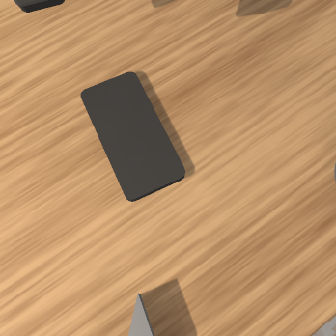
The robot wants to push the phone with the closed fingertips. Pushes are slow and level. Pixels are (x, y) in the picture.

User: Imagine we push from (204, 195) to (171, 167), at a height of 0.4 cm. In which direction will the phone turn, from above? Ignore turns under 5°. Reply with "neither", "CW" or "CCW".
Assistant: neither
